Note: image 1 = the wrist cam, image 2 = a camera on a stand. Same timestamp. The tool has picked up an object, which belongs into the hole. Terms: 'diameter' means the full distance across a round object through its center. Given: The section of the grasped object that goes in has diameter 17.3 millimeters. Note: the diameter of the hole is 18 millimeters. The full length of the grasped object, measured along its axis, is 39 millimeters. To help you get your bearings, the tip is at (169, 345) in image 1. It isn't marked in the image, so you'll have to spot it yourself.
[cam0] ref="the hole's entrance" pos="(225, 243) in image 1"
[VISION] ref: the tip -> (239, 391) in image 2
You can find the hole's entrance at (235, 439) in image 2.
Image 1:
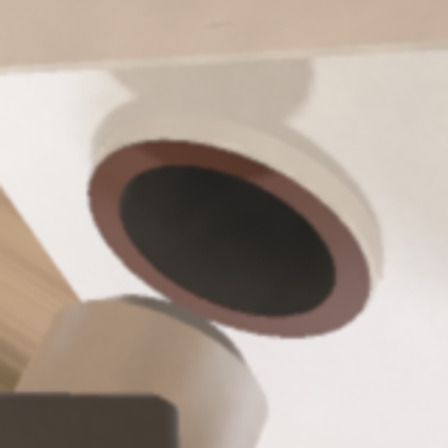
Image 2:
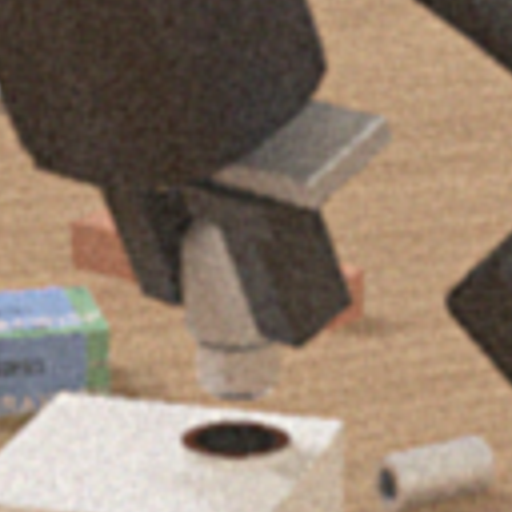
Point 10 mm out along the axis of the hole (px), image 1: (176, 345)
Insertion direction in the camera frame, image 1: [0.41, -0.73, 0.55]
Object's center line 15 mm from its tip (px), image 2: (238, 321)
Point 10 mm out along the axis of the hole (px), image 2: (235, 394)
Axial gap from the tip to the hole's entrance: 11 mm
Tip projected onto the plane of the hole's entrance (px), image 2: (239, 440)
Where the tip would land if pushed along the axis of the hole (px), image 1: (223, 235)
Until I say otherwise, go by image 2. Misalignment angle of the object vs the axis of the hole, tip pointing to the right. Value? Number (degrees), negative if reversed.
1
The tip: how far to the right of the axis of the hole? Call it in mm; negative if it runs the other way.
1
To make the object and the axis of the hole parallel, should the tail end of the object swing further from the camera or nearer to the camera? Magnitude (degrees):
0°
